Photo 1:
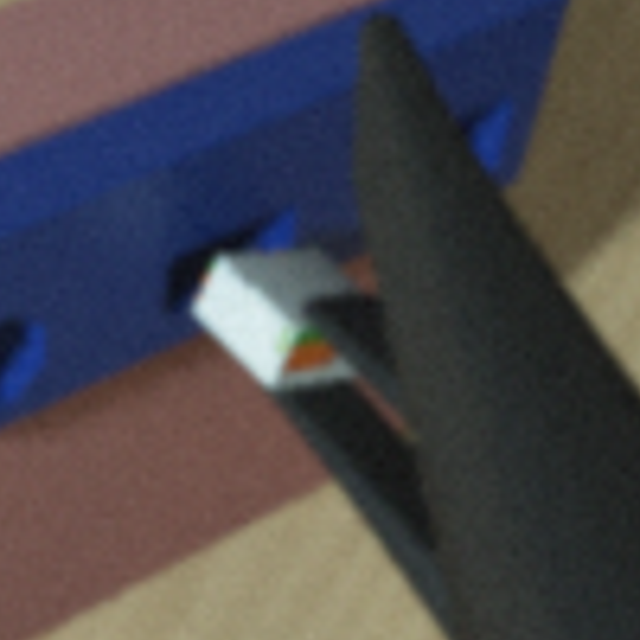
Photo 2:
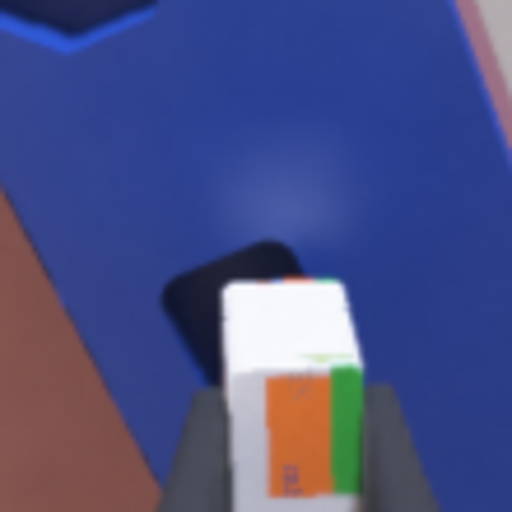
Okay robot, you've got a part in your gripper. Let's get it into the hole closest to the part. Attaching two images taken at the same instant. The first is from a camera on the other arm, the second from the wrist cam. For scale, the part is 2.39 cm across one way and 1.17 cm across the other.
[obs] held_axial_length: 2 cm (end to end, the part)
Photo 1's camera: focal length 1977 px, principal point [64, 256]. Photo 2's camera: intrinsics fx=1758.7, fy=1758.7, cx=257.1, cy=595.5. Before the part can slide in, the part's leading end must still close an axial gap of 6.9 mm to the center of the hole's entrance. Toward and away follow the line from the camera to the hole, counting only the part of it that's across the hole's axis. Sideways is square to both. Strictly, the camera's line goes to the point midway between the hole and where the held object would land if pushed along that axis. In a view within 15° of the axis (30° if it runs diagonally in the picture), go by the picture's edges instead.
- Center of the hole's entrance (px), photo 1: [230, 260]
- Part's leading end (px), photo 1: [255, 279]
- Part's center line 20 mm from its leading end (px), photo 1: [331, 352]
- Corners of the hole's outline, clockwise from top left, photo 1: [168, 259], [298, 200], [287, 260], [161, 320]
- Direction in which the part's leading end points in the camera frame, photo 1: [-0.55, -0.58, 0.60]
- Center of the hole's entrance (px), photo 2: [271, 373]
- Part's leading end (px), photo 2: [285, 396]
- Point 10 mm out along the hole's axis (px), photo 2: [270, 415]
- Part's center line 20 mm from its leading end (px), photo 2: [297, 486]
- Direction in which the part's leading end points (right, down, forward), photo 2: [-0.04, -0.50, 0.86]
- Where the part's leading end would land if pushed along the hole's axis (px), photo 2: [284, 367]
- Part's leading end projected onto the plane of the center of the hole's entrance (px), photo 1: [231, 254]
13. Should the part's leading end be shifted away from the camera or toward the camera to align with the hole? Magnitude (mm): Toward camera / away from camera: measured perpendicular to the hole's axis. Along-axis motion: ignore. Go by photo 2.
Away, 0.6 mm
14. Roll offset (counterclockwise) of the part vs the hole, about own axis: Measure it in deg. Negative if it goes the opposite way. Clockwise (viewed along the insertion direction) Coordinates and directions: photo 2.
-22
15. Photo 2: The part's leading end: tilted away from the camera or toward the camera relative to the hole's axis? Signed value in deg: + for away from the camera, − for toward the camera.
1
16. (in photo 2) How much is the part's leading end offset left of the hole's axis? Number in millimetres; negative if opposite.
-1.4
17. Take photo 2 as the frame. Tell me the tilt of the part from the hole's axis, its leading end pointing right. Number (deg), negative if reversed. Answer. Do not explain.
-3
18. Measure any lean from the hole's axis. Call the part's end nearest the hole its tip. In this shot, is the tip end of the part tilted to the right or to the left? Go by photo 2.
It's tilted to the left.
